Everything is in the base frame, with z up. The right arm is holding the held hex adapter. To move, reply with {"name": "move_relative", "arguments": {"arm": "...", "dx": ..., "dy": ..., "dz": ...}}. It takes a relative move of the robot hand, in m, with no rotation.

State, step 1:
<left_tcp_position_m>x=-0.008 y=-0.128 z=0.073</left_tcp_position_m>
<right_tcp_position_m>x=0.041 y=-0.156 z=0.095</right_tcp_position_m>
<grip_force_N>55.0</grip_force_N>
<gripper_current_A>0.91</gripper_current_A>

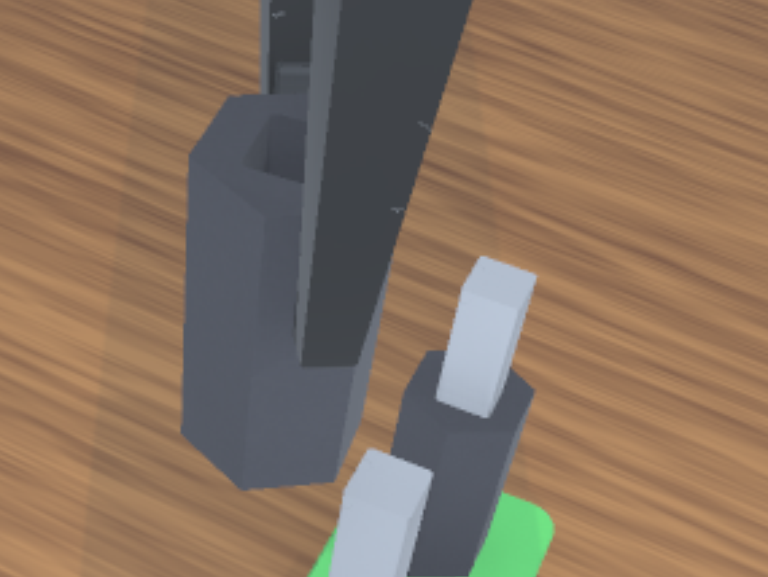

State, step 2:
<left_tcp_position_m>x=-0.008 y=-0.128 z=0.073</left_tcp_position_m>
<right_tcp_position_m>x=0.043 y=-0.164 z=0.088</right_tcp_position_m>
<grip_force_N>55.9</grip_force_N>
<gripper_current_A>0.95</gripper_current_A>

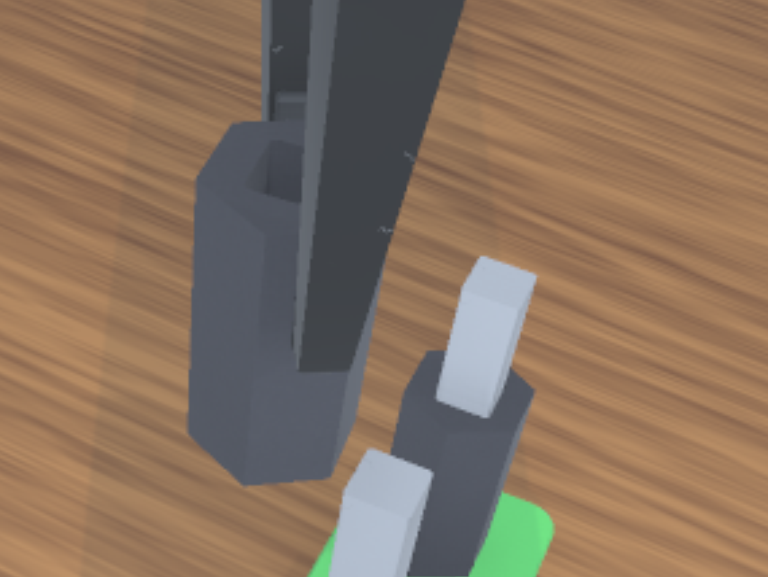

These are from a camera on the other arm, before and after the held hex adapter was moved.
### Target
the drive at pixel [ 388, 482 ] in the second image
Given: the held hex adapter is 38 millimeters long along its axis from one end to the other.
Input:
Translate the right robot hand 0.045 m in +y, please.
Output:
{"name": "move_relative", "arguments": {"arm": "right", "dx": 0.000, "dy": 0.045, "dz": 0.000}}

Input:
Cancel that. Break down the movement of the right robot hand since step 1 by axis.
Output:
x=0.002 y=-0.008 z=-0.007
